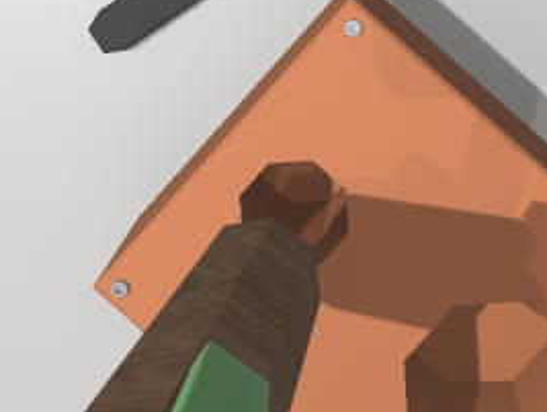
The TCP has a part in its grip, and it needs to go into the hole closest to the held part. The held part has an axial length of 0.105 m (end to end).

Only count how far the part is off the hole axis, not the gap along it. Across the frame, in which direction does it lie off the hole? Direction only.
left

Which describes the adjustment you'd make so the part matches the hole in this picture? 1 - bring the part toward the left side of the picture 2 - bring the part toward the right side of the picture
2

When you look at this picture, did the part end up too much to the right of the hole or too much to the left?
left

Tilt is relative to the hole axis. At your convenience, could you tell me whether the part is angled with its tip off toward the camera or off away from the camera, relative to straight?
Away

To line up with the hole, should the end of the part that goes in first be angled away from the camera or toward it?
toward

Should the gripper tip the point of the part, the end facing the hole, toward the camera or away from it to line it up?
Toward the camera

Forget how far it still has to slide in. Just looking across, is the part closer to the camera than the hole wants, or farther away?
farther away

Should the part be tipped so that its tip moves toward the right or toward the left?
Its tip should move toward the left.

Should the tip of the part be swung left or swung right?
It should be swung left.
